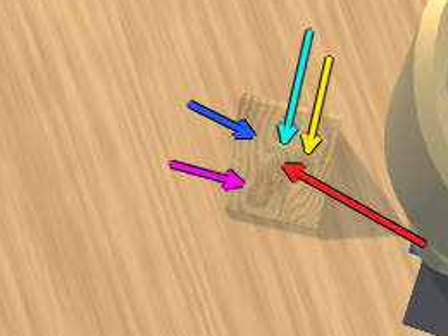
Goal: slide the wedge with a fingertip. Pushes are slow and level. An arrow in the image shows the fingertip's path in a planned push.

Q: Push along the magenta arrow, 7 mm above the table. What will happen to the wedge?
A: It slides, and turns counterclockwise by about 10° (seen from above).
